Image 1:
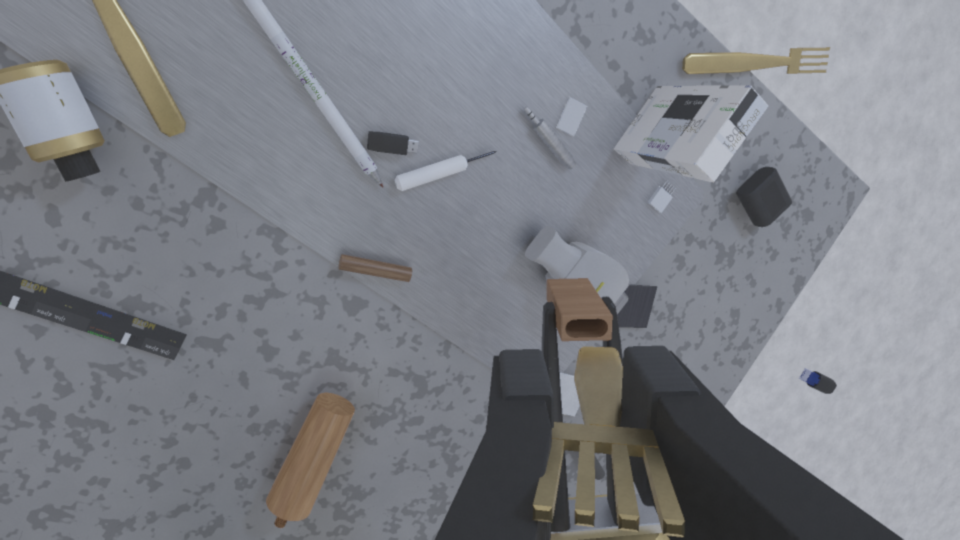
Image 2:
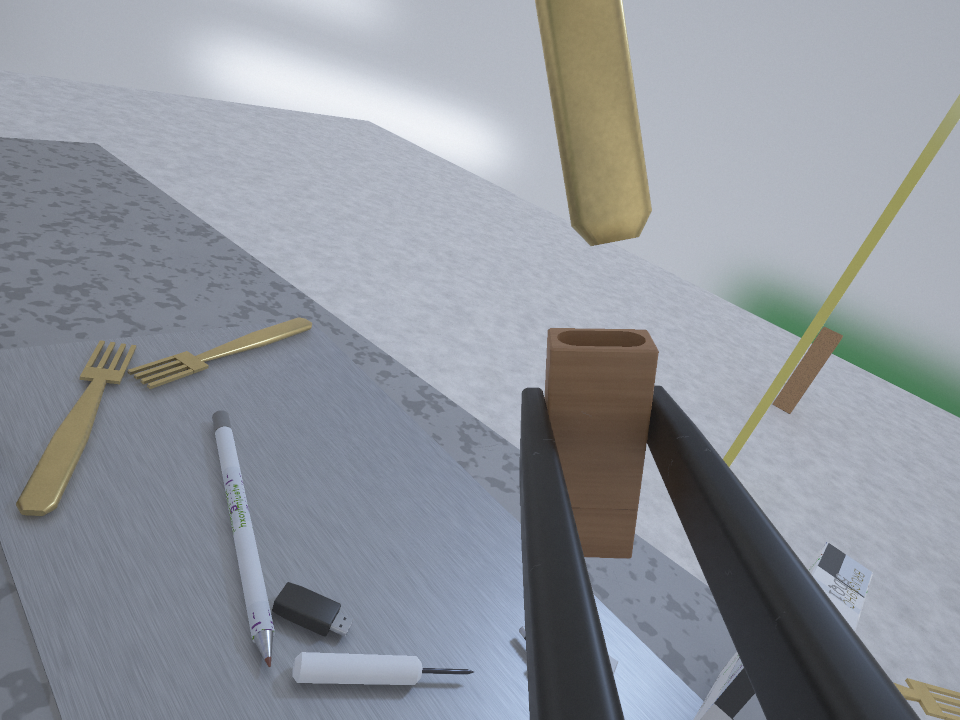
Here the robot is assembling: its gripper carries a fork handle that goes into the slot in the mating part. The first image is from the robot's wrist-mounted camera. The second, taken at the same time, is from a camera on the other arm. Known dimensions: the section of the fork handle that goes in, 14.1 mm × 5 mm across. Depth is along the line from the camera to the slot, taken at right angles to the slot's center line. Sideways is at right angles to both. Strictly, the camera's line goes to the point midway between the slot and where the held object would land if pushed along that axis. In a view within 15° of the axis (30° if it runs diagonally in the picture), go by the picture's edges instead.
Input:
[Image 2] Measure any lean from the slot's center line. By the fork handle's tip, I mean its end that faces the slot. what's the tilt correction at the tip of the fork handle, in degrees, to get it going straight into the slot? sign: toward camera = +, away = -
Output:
-13°
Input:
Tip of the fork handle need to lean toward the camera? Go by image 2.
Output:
No
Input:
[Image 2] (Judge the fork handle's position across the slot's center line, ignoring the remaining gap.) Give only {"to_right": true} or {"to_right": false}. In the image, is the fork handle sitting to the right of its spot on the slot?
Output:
{"to_right": true}
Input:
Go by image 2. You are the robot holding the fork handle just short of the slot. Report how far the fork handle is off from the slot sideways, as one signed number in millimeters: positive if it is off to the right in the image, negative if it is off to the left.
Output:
+1 mm
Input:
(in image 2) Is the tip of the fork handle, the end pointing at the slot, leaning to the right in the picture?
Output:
Yes
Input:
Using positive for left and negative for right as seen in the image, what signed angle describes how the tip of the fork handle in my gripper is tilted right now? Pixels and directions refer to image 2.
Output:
-14°
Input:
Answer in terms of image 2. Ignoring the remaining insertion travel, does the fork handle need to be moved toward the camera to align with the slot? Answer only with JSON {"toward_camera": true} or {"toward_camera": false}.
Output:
{"toward_camera": false}
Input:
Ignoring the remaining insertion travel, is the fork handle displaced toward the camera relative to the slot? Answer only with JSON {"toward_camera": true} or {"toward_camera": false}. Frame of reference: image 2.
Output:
{"toward_camera": true}
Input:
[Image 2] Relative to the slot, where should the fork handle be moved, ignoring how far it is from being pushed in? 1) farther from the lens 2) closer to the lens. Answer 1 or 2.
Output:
1
